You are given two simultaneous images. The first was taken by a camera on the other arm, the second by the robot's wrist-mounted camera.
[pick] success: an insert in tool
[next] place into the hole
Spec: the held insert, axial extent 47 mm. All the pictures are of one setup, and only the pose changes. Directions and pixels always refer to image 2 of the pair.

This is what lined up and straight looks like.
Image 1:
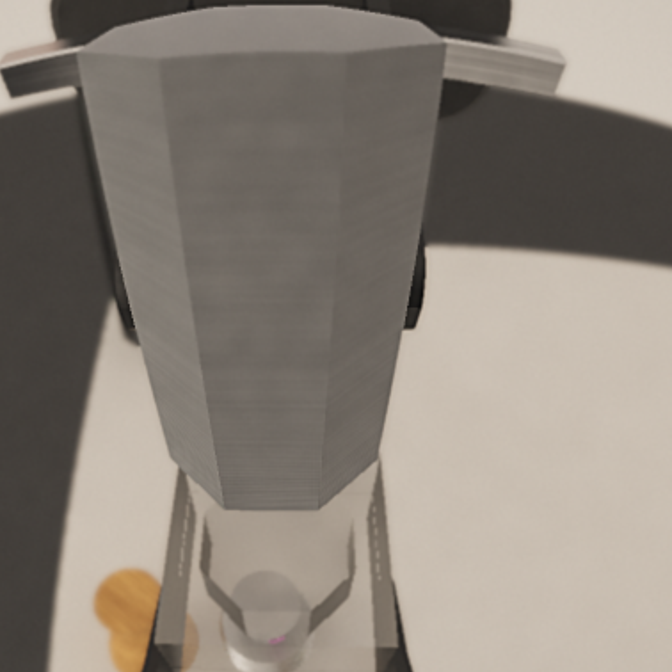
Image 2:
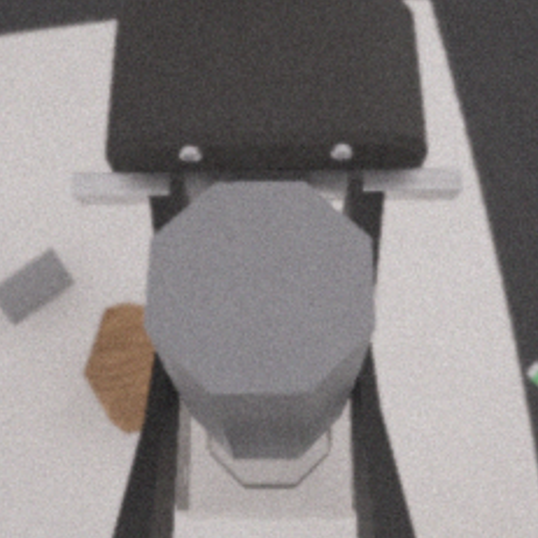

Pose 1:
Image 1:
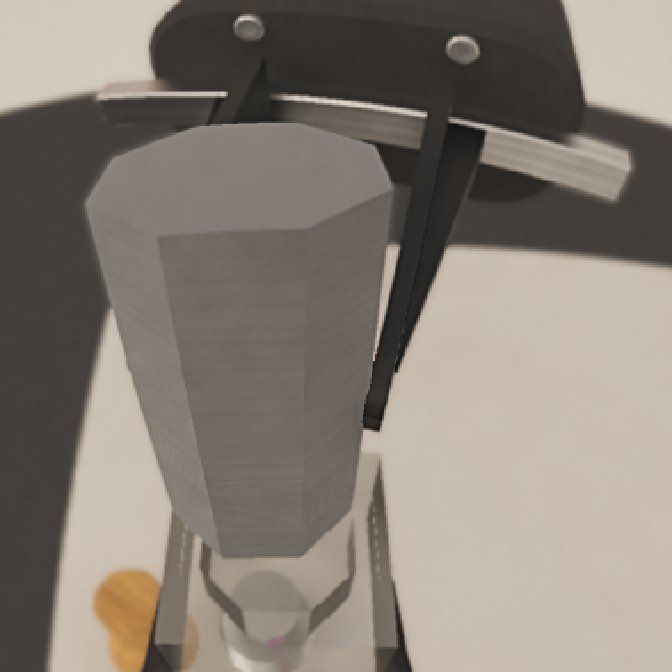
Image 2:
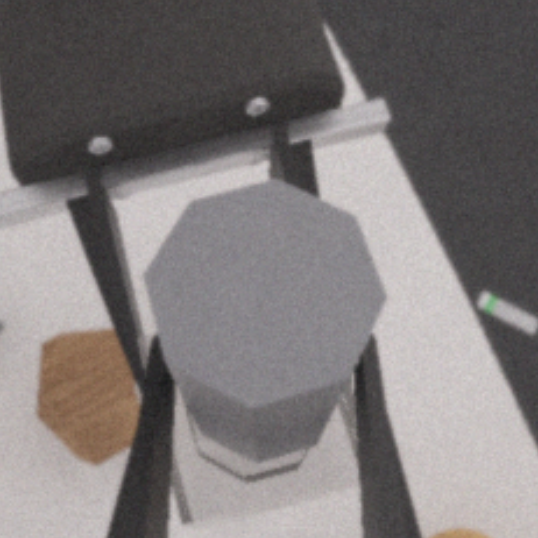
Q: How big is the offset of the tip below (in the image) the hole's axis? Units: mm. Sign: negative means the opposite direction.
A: 0
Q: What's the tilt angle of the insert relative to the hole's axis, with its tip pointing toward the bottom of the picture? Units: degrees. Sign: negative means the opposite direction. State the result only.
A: -1
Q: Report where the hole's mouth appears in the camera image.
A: [253, 404]

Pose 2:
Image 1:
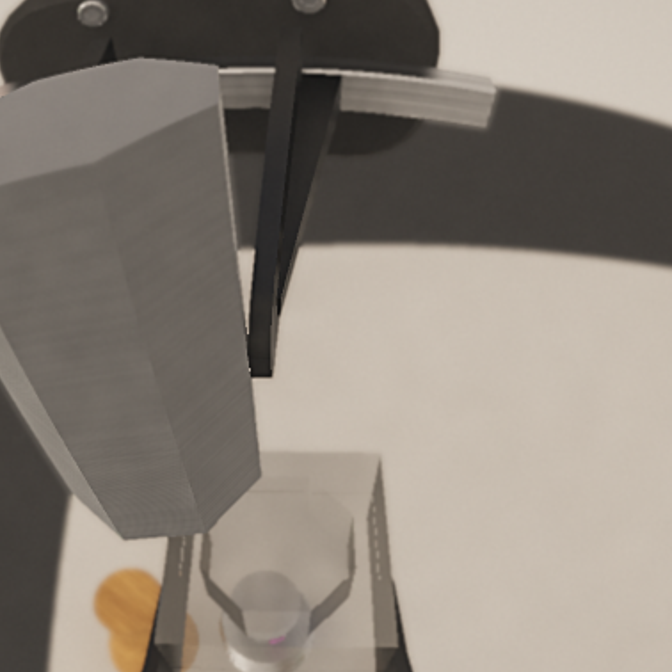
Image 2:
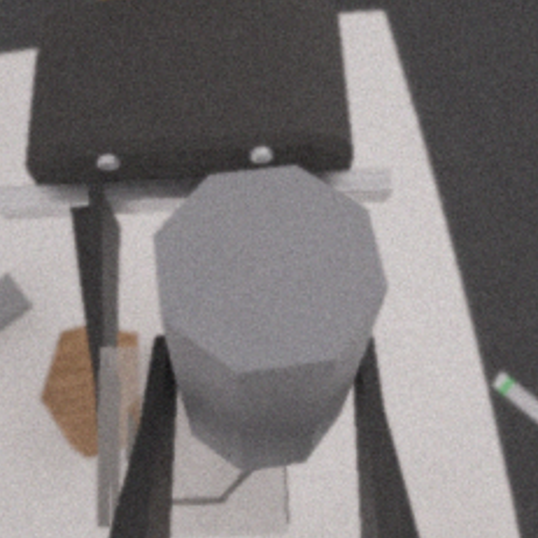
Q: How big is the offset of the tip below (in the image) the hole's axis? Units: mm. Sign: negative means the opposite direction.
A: -1
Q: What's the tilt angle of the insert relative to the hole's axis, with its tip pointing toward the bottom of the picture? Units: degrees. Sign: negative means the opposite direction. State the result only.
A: 3
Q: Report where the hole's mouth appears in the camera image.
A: [190, 433]

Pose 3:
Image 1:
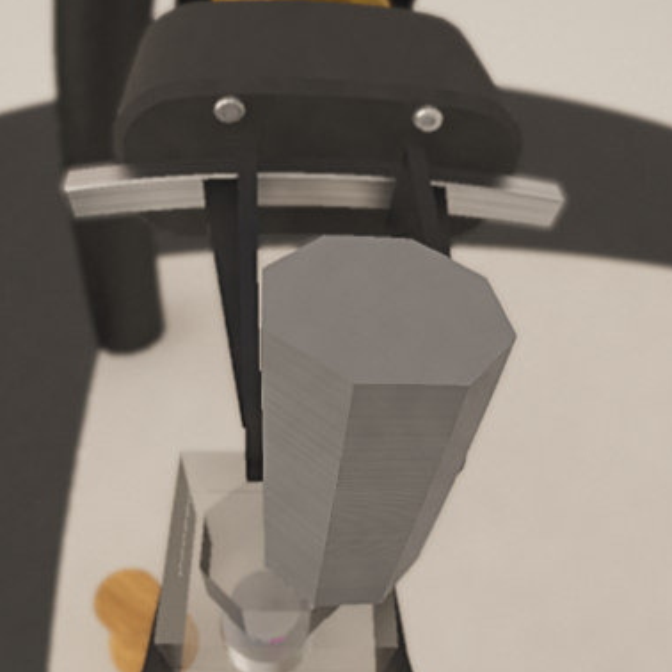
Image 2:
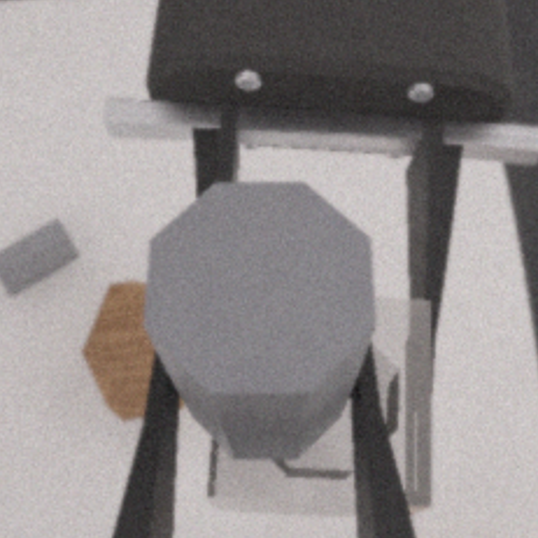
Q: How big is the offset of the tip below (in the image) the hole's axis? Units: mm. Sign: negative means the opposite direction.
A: -1
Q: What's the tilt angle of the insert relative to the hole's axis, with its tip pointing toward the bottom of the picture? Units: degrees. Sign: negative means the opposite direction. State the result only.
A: -1
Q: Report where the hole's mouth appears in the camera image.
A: [325, 395]
